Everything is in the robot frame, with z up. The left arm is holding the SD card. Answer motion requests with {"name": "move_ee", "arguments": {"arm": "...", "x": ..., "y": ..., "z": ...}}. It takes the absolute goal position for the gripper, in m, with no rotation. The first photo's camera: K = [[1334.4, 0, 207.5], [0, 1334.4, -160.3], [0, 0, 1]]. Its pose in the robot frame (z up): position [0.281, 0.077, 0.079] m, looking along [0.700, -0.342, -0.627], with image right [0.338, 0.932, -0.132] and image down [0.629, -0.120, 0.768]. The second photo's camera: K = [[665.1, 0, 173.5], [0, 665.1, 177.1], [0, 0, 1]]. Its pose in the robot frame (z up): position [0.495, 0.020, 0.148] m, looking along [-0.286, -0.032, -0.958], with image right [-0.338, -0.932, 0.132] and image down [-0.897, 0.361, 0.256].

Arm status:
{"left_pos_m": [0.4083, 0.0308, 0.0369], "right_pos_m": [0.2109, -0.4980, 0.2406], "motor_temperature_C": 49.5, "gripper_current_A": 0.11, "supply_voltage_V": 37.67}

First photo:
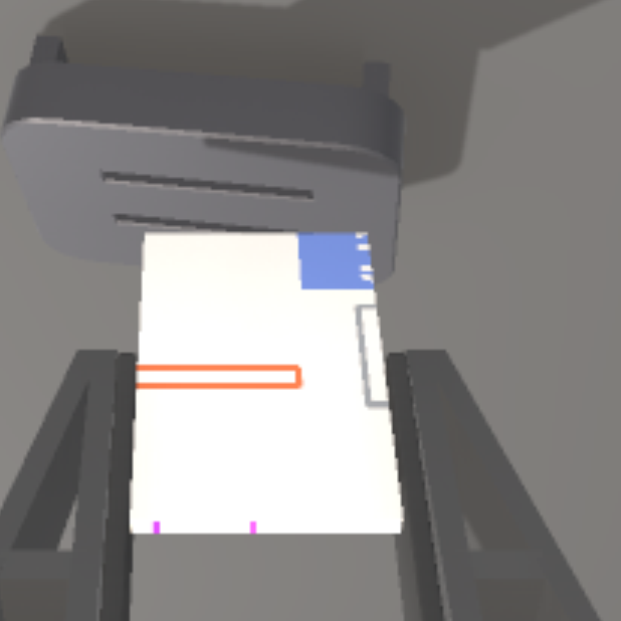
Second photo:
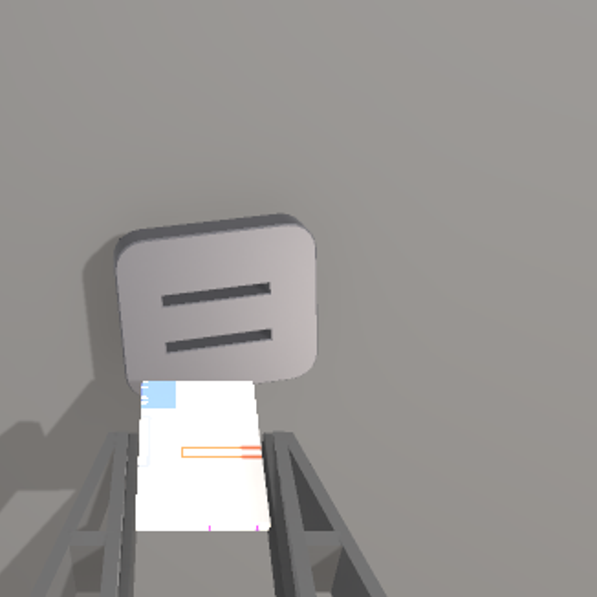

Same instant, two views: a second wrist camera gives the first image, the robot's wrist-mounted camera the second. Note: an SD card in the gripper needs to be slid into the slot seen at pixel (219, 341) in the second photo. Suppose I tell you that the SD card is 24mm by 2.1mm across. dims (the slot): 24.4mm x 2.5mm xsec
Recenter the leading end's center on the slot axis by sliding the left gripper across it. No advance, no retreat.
{"name": "move_ee", "arguments": {"arm": "left", "x": 0.4113, "y": 0.0230, "z": 0.0369}}
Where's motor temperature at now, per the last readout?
49.5 C
